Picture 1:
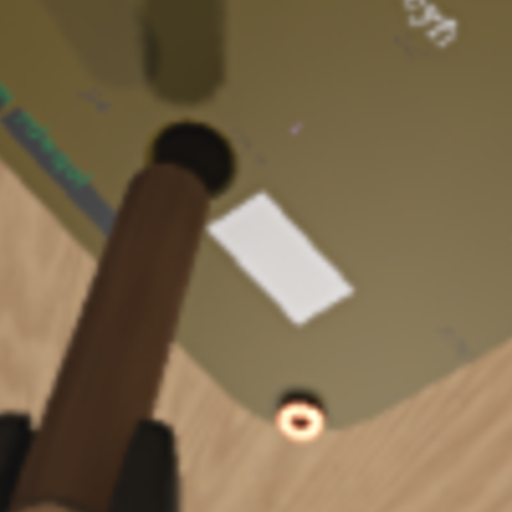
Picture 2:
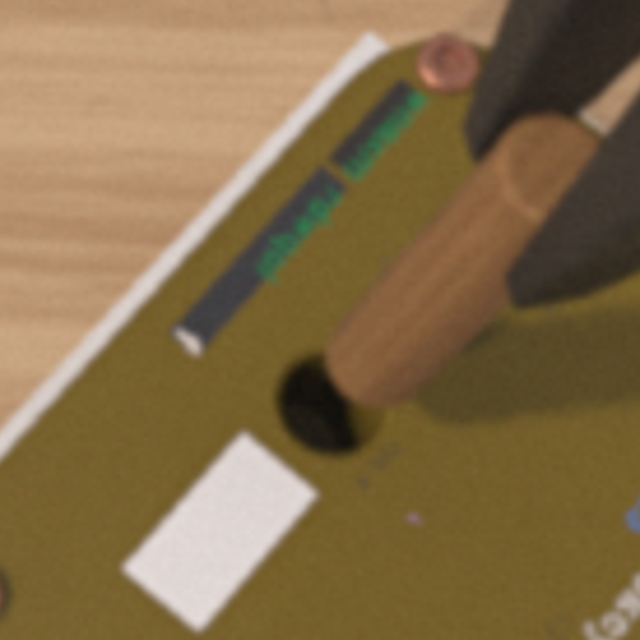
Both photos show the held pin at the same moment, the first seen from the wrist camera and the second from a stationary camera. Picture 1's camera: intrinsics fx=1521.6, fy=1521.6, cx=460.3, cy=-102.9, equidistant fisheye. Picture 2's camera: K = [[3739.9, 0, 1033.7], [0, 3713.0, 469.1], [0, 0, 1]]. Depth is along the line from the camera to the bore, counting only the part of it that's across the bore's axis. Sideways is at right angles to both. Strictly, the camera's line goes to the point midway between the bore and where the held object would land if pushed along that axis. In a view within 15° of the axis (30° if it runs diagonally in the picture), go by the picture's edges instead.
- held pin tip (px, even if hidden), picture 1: [168, 198]
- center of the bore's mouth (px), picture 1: [190, 161]
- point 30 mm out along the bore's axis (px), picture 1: [139, 323]
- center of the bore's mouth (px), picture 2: [334, 401]
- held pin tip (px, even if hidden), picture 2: [376, 360]
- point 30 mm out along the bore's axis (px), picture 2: [425, 300]
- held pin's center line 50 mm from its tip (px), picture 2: [554, 171]
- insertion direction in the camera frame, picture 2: [-0.40, 0.25, 0.88]
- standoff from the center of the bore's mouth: 10.0 mm
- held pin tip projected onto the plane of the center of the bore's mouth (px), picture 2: [347, 392]
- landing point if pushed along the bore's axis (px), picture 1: [184, 150]

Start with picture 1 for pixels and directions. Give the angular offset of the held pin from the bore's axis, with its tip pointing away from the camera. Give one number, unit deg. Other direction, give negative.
0

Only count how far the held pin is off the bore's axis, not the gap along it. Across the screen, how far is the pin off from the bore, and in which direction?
1.0 mm to the left

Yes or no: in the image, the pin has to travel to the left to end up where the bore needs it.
No

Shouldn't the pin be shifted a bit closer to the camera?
No

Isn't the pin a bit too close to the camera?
Yes
